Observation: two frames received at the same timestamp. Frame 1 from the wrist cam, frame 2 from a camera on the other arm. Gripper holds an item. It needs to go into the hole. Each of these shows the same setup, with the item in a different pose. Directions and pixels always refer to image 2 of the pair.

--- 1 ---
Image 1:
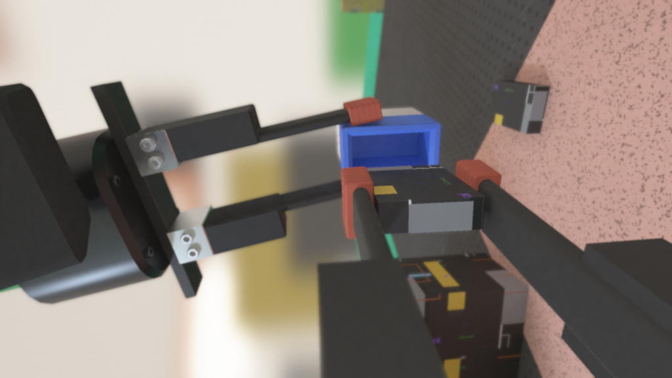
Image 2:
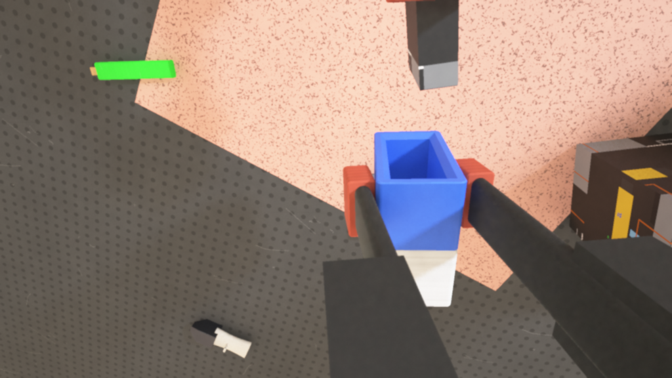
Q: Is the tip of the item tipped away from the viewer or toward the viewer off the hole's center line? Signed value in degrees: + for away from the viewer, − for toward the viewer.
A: 3.1
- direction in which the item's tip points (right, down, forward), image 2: [0.16, 0.86, 0.48]

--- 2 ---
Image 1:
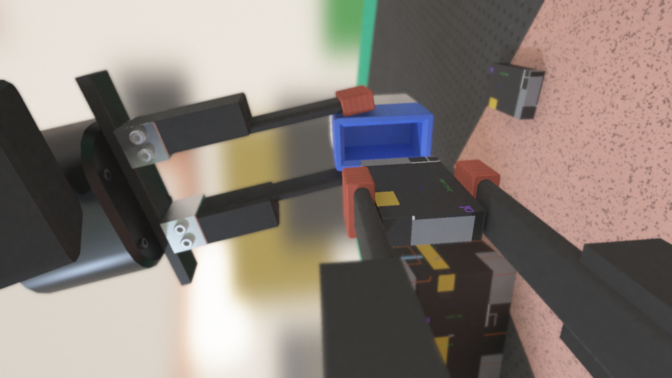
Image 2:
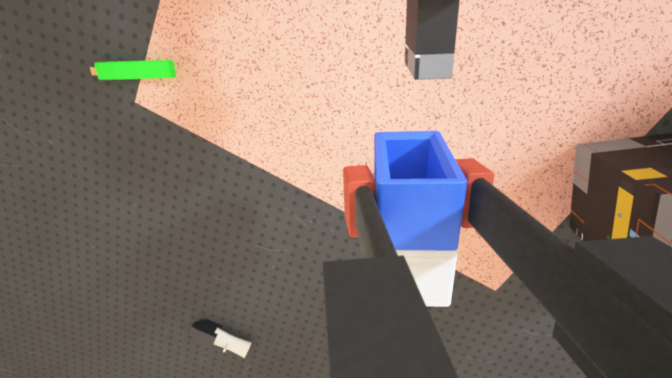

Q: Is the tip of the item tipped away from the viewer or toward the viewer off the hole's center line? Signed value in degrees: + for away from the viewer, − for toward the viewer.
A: -0.1
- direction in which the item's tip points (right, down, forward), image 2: [0.05, 0.89, 0.46]

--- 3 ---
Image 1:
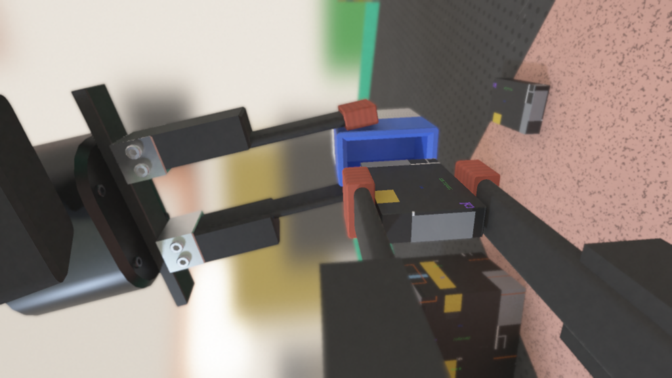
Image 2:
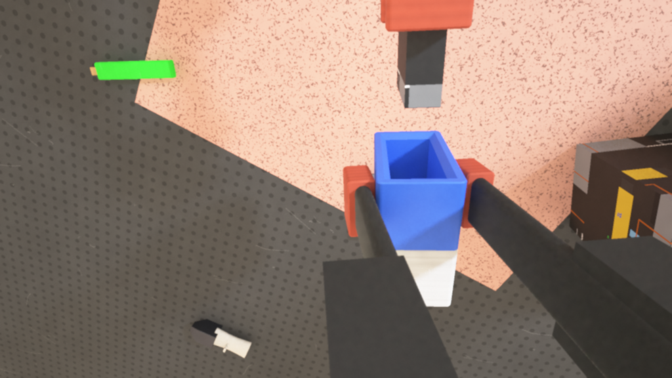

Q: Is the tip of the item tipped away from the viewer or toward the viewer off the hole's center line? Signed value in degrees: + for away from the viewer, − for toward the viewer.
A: 0.0
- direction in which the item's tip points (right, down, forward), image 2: [0.05, 0.89, 0.46]

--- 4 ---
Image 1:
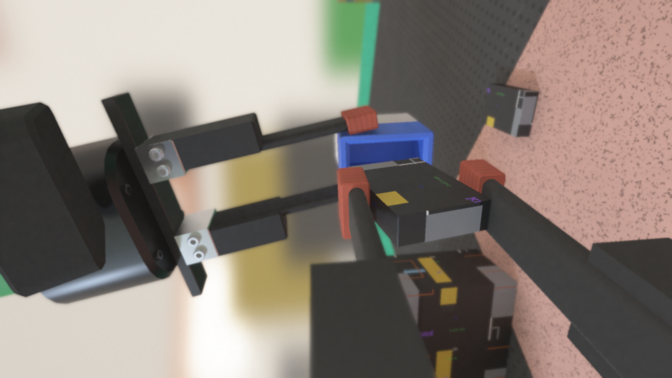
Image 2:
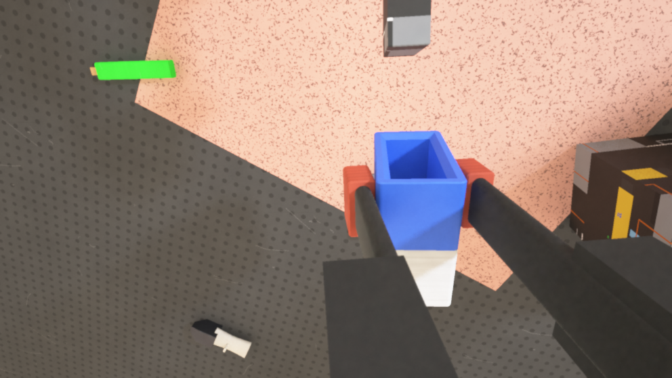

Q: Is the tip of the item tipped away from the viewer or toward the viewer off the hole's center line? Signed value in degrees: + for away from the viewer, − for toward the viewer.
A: -11.8
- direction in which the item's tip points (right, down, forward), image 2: [0.04, 0.96, 0.27]

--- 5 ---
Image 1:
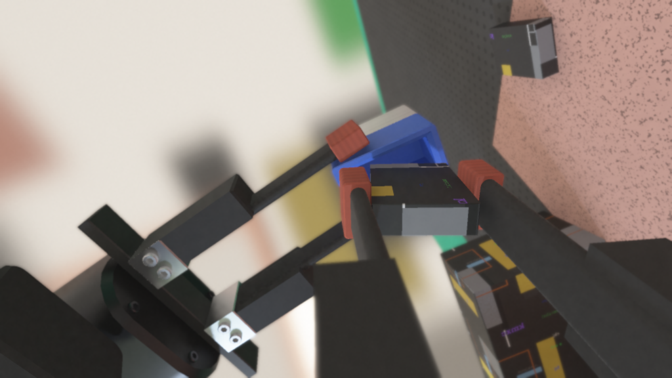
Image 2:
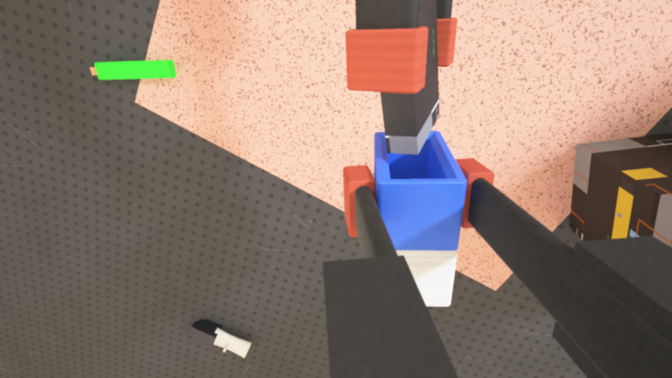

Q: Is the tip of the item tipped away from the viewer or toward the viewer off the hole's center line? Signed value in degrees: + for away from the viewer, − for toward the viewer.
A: 6.9
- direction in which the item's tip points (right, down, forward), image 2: [0.18, 0.83, 0.53]

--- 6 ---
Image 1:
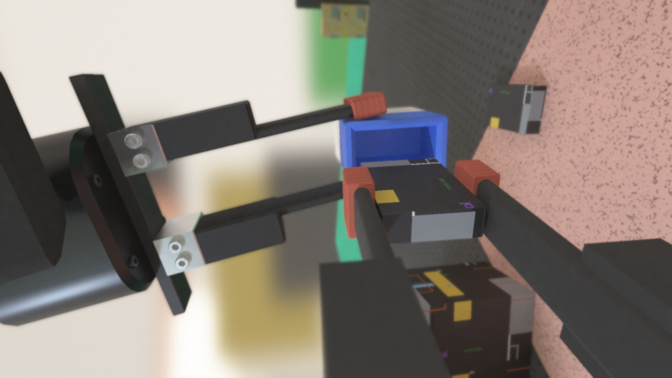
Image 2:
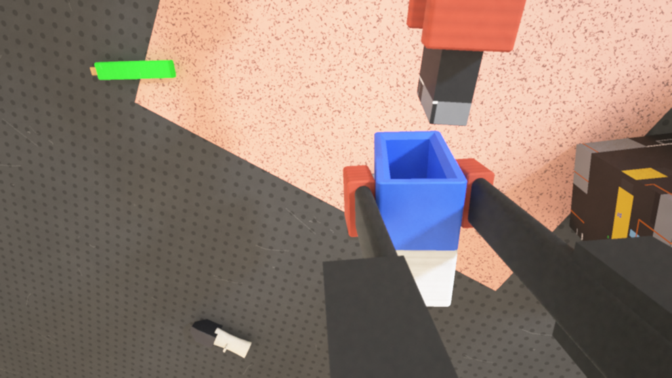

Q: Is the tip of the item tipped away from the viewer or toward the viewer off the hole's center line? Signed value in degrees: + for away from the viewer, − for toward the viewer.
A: 1.8
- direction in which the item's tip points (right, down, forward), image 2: [-0.03, 0.86, 0.51]
